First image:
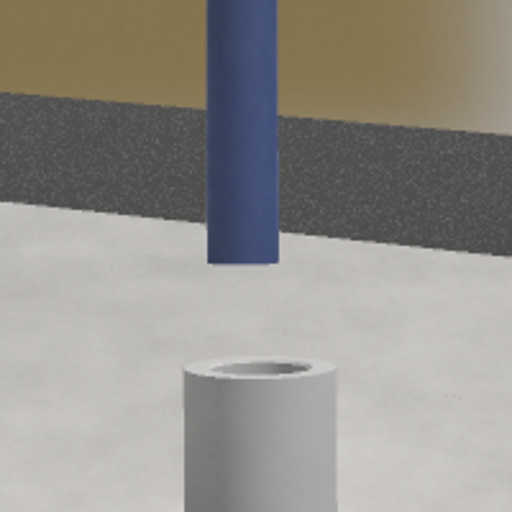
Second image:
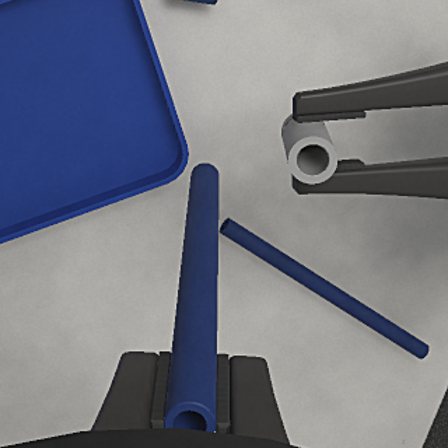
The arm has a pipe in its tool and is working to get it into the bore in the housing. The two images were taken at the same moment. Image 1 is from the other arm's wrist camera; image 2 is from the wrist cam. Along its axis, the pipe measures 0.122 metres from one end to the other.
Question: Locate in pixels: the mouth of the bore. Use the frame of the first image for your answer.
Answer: [260, 366]
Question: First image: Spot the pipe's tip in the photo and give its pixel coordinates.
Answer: [242, 262]
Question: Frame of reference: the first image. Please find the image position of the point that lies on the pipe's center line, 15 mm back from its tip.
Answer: [242, 125]
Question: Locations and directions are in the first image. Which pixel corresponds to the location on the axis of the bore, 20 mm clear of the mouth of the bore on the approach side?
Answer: [259, 148]
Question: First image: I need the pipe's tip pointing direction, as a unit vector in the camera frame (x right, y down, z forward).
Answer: [0.01, 1.00, -0.03]
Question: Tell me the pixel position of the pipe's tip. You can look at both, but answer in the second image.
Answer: [205, 176]
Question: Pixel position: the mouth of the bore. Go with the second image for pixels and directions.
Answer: [312, 160]
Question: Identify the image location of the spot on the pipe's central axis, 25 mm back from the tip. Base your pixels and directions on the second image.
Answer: [203, 206]
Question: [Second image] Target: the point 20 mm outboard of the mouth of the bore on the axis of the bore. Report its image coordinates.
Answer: [320, 182]
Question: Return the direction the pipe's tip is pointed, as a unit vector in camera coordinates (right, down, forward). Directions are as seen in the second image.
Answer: [0.03, -0.25, 0.97]
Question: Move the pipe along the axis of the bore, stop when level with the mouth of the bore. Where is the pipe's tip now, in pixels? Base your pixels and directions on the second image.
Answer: [205, 169]
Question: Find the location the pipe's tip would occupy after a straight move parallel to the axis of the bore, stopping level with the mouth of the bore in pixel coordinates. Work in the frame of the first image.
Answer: [243, 325]
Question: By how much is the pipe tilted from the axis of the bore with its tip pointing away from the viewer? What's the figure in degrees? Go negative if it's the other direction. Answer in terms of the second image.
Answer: 0
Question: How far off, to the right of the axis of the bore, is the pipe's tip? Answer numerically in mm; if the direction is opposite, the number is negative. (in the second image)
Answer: -30.5
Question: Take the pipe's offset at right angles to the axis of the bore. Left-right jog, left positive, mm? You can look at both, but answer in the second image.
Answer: -30.5 mm
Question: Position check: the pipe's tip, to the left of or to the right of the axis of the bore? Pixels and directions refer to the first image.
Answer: Left
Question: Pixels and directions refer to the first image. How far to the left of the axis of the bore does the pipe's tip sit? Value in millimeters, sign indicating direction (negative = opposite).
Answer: 1.7
